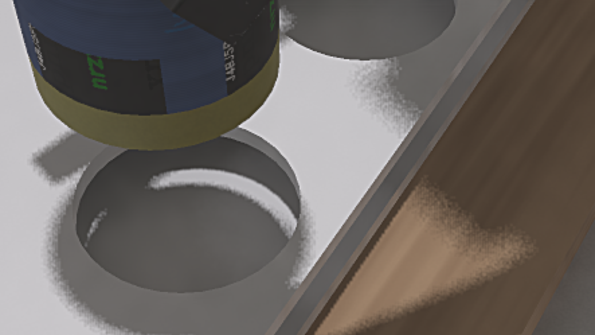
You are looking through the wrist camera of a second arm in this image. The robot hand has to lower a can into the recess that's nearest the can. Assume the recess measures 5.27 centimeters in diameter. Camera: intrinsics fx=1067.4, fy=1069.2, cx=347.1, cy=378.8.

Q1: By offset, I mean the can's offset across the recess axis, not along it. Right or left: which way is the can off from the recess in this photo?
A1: It's off to the left.
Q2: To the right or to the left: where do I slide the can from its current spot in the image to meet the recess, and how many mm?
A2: To the right, 1.8 mm
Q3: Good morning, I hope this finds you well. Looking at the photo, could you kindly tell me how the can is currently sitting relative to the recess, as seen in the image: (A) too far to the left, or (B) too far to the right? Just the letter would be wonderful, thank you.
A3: A
